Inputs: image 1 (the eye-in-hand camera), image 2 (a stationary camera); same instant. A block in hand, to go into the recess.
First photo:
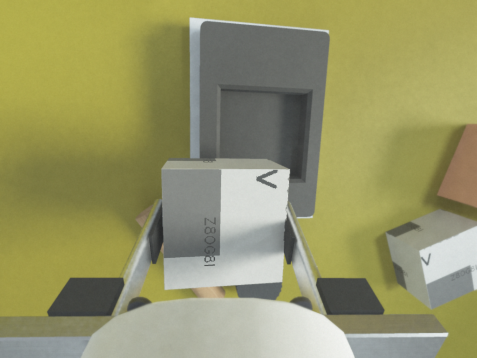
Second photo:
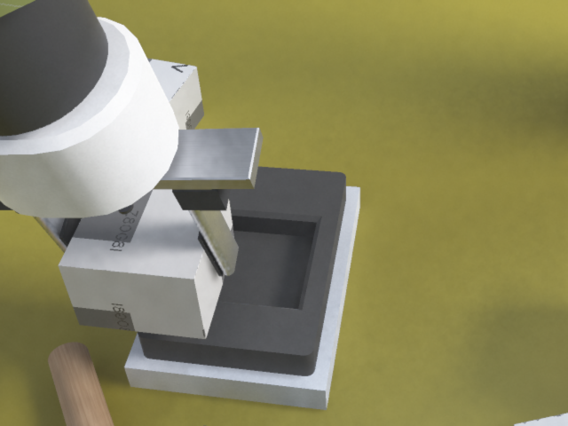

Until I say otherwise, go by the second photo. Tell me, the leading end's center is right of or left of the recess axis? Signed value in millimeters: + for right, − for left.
-37
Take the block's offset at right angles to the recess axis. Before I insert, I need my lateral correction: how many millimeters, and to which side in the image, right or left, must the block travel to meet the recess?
37 mm, right
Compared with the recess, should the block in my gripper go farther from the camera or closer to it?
It should go farther from the camera.
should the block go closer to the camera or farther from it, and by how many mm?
farther from the camera, 22 mm
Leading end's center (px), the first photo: (219, 205)
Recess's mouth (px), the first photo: (264, 136)
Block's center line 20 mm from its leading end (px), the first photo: (223, 219)
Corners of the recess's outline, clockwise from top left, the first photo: (221, 88), (309, 92), (302, 179), (219, 179)
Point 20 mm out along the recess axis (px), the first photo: (274, 138)
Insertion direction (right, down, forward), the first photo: [-0.15, -0.20, 0.97]
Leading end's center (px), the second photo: (160, 282)
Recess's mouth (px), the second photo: (249, 255)
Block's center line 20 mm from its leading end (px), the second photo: (151, 246)
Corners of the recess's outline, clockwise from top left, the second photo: (207, 210), (316, 219), (298, 305), (178, 294)
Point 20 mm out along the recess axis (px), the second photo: (245, 221)
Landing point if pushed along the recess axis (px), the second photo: (167, 312)
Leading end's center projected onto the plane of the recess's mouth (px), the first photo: (216, 196)
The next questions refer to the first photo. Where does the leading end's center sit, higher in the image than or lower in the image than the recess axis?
Lower
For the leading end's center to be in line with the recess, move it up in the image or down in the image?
Up
